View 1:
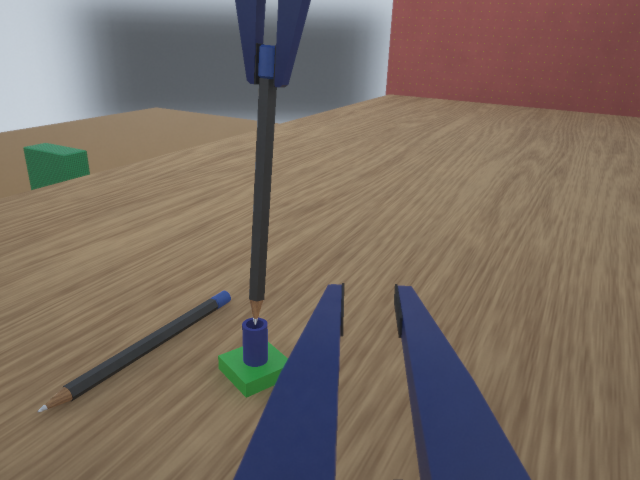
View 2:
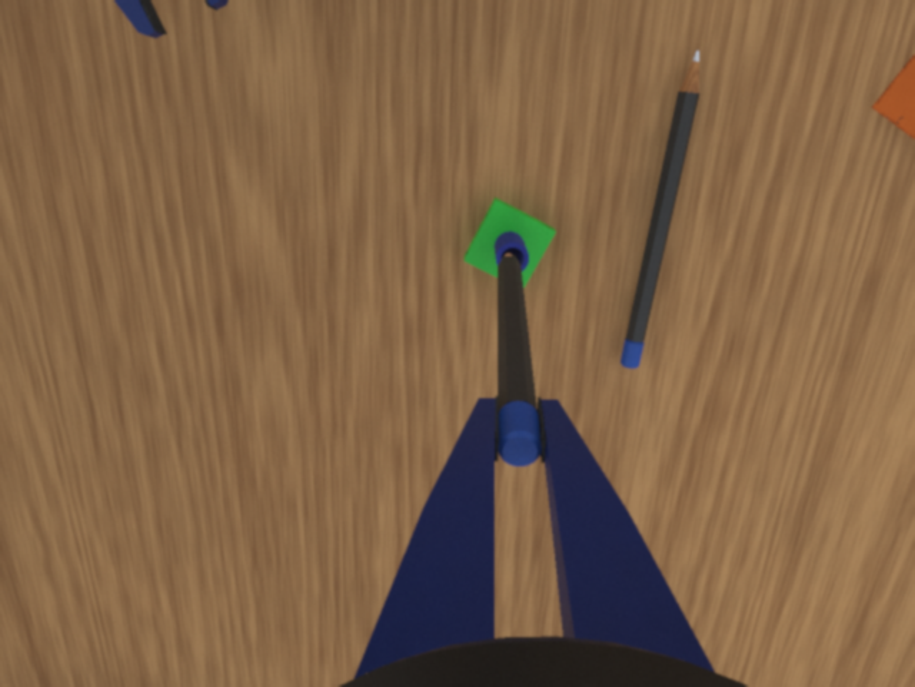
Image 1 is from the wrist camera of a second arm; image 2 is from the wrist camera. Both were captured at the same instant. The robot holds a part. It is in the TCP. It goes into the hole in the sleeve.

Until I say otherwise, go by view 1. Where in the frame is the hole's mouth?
(254, 324)
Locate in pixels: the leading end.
(255, 324)
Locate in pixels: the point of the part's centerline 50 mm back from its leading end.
(259, 238)
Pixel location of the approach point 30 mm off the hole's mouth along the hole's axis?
(254, 275)
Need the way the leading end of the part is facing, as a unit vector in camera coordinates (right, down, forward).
[-0.09, 0.94, 0.34]
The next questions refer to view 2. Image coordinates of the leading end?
(508, 253)
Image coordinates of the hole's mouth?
(512, 258)
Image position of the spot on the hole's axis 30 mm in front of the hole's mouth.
(517, 277)
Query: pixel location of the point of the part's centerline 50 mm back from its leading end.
(511, 295)
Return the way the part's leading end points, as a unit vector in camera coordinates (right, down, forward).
[0.06, -0.42, 0.90]
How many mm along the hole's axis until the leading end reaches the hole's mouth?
2 mm
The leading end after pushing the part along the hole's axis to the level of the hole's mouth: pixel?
(508, 252)
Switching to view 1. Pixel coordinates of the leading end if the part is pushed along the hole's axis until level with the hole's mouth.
(255, 327)
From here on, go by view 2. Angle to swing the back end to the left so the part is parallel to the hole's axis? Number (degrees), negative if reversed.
-2
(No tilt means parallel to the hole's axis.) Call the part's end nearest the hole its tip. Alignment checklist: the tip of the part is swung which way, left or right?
right
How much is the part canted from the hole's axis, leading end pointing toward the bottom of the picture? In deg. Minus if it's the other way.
-4
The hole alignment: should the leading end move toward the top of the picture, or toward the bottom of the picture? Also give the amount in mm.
Down, 3 mm
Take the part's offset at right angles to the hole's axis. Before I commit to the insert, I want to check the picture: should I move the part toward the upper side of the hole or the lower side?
Move it toward the lower side in the picture.
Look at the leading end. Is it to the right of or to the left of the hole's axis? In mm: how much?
Left, 2 mm
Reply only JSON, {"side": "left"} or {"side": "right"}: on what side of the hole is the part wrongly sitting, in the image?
{"side": "left"}
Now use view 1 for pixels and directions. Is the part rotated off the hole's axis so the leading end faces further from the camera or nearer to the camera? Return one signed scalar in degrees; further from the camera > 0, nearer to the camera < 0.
-2
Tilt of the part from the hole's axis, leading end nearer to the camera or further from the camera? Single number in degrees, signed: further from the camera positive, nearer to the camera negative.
-2
